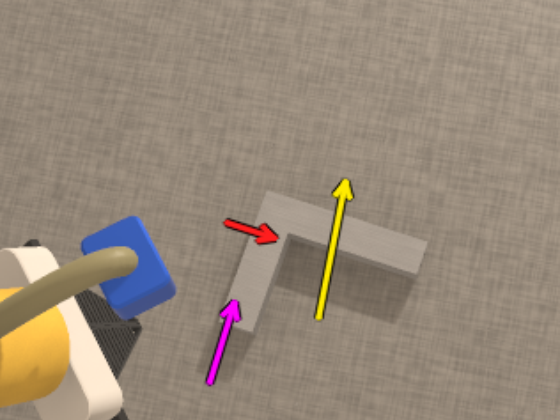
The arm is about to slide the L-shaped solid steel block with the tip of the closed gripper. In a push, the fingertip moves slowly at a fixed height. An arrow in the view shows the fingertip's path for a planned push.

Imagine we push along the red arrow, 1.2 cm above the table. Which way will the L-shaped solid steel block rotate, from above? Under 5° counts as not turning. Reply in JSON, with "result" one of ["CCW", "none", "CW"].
{"result": "none"}
